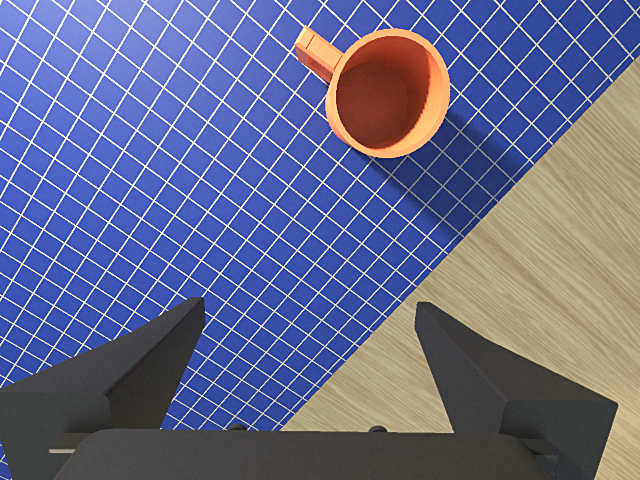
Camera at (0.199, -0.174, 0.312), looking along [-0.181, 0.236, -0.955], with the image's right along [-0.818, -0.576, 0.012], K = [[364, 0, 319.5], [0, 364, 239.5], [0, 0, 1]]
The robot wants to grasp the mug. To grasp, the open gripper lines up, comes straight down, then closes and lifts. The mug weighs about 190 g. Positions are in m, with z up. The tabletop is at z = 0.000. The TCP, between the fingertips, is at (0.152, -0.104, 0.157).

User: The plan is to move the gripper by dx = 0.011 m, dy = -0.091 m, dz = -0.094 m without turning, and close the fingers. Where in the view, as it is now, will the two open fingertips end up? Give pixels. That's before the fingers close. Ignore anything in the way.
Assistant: (300, 130) and (452, 134)

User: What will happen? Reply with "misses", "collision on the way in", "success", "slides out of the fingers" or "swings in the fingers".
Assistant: success

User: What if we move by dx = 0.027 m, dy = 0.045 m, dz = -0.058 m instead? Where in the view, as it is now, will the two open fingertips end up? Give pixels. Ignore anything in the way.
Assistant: (159, 297) and (316, 300)

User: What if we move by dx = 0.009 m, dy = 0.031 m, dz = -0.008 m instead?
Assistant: (162, 338) and (358, 341)

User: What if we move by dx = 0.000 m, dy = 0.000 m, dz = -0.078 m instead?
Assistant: (238, 255) and (385, 258)

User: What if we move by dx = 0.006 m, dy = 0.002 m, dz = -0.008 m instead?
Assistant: (196, 299) and (398, 303)
